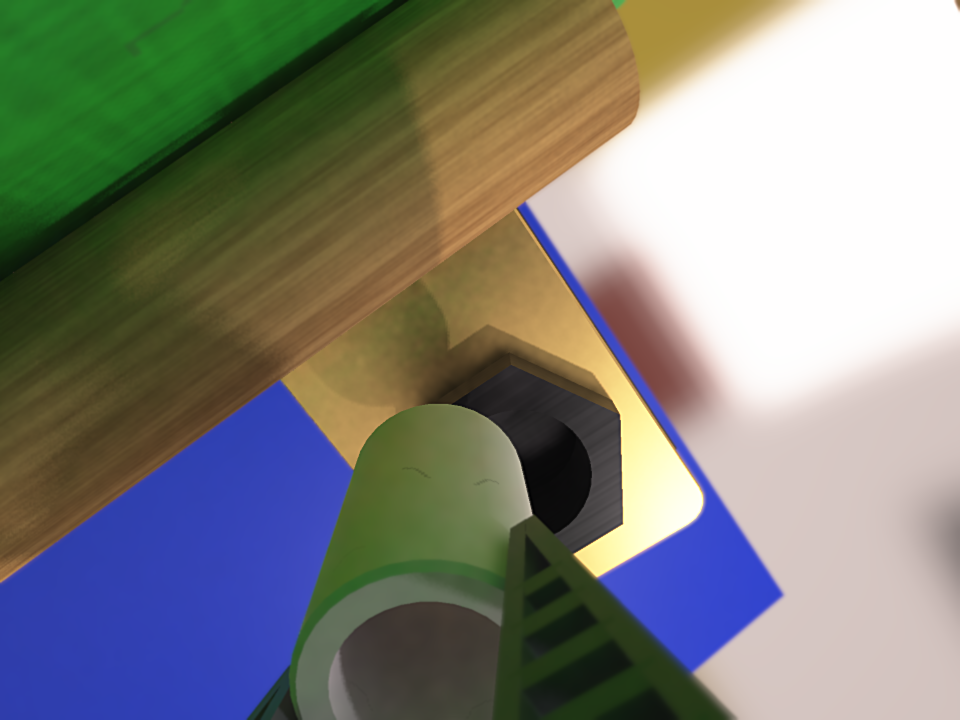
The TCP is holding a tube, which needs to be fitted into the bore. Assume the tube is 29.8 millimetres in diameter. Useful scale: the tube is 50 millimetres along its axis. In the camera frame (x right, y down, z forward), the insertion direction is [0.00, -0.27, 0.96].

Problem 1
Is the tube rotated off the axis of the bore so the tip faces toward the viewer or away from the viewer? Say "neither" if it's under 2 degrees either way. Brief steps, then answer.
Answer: If it were straight, the tube would be seen about 26° from end-on
It's seen about 25° from end-on
Its back end leans 26 - 25 = 1° toward the viewer, so its tip points away from the viewer
Final answer: neither
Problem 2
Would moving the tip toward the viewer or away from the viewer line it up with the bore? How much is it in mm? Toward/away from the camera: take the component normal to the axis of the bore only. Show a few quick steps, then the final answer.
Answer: Tip at (438, 483), bore at (519, 478)
Gap along the axis ≈ 19.5 mm
Pushed straight in, it lands at (444, 441)
Its miss has a component of 37.6 px toward the viewer
Scale that way ≈ 4.51 px/mm
Offset = 37.6 / 4.51 = 8.3 mm
Final answer: 8.3 mm away
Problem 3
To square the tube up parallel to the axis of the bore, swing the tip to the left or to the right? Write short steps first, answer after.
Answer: Tip at (438, 483)
50 mm back along its center line: (428, 687)
If it were straight, that would be at (411, 690)
The difference has a component of 17.7 px to the right
At about 9.41 px/mm, that's 17.7 / 9.41 = 1.9 mm
Its back end leans asin(1.9 / 50) = 2° that way, so its tip points to the left
Final answer: right
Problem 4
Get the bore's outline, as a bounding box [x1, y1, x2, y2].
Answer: [446, 410, 591, 543]
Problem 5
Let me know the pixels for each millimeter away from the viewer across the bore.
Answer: 4.4
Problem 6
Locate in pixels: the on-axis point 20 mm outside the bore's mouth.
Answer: (525, 526)
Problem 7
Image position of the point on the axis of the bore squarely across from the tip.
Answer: (525, 525)
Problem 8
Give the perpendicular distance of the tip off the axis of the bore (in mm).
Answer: 17.5
